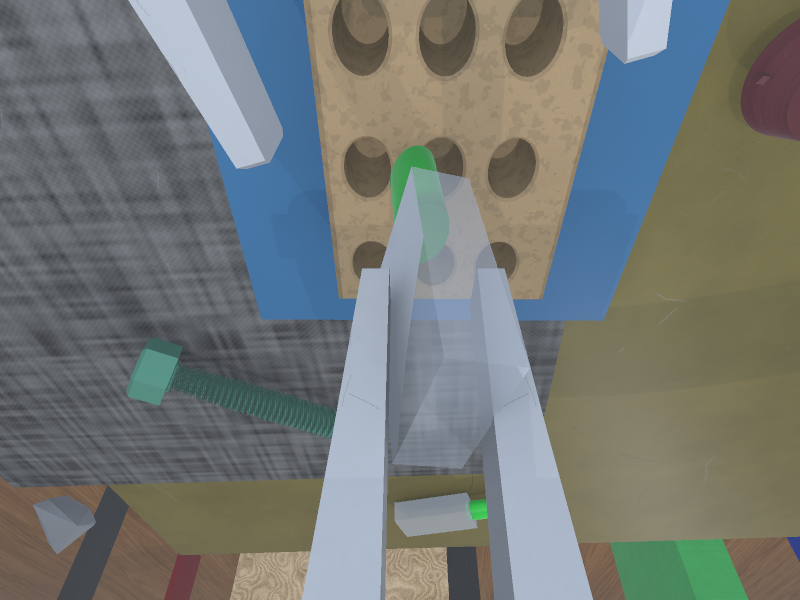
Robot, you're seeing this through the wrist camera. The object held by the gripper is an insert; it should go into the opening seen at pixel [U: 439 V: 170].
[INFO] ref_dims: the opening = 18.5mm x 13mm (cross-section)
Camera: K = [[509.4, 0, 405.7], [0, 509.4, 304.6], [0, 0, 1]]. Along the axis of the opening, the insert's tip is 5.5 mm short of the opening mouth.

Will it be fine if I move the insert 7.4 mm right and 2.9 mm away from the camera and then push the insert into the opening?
No. Swing the insert's rear end 4° left, pivoting on its leading end. Roll it 15° counterclockwise, as seen from its rear end. Then make that move, and push it straight in.
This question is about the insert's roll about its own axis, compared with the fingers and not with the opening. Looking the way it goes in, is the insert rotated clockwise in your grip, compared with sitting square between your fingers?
Yes
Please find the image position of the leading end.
x=412, y=173
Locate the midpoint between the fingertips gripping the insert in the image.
x=431, y=286
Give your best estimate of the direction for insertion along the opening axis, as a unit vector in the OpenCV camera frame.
[0.00, -0.70, 0.72]
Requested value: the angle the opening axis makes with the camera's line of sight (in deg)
30°
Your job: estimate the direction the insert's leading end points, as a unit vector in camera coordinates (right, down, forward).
[-0.08, -0.70, 0.71]
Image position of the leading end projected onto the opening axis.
x=440, y=181
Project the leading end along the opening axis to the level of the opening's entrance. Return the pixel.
x=412, y=163
